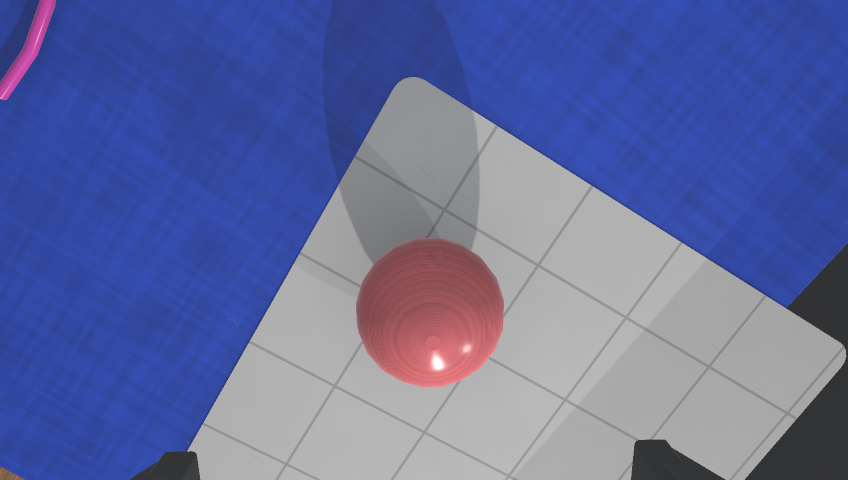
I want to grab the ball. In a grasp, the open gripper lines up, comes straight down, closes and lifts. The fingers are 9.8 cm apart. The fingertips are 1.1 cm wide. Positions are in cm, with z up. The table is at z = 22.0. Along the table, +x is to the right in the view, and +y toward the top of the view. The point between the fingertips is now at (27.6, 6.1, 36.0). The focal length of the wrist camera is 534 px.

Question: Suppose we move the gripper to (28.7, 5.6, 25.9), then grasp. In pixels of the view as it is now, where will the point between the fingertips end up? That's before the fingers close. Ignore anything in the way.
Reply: (441, 318)

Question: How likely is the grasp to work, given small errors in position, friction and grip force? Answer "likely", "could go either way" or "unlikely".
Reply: likely
